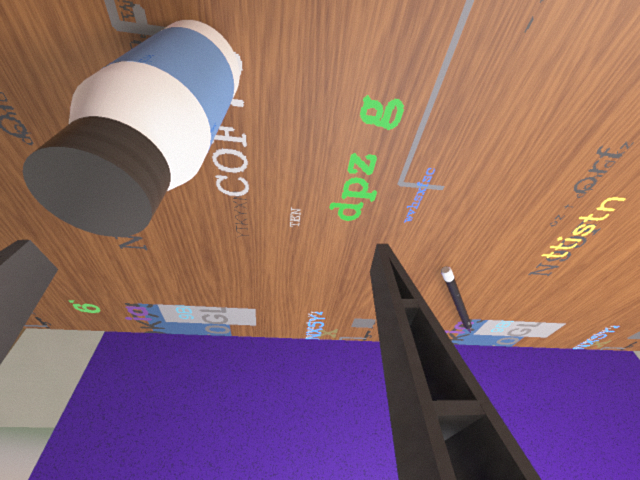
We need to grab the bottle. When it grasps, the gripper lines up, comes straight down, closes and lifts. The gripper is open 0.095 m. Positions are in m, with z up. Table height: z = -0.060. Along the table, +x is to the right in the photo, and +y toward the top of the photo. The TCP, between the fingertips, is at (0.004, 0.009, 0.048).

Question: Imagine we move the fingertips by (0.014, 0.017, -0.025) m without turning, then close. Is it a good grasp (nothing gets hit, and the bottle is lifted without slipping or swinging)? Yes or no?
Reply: No

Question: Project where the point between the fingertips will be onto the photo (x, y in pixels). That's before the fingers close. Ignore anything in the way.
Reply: (262, 161)

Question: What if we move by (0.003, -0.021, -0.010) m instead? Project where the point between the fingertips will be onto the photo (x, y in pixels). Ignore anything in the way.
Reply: (242, 274)
